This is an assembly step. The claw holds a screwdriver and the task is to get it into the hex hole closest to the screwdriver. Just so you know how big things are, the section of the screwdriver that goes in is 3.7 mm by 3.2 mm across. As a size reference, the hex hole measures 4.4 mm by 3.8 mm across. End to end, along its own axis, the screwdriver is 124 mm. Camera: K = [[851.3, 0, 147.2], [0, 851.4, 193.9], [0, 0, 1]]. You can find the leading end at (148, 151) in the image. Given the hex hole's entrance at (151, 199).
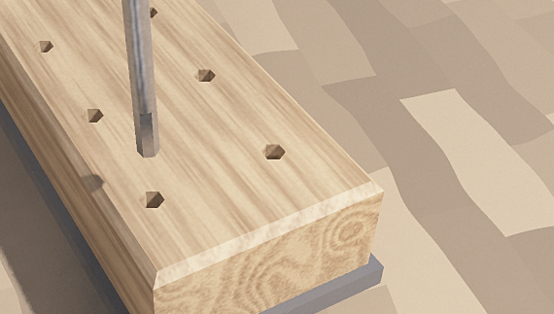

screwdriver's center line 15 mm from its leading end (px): (142, 80)
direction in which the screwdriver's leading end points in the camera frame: [0.06, 0.64, 0.76]
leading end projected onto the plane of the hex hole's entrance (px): (151, 198)

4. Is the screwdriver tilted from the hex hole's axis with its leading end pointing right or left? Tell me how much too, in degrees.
1 deg right

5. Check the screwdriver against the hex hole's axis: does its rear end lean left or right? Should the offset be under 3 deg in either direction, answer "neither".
neither

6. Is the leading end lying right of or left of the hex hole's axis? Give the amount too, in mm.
0.0 mm

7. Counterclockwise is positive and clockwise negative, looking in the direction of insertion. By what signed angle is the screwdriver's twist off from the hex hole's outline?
+7°

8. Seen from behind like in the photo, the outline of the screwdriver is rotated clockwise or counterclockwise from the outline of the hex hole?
counterclockwise

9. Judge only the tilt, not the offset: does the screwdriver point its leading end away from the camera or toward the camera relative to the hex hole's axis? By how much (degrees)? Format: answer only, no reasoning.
4 deg away

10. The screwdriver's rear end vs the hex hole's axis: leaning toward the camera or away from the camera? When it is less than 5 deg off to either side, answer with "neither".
neither
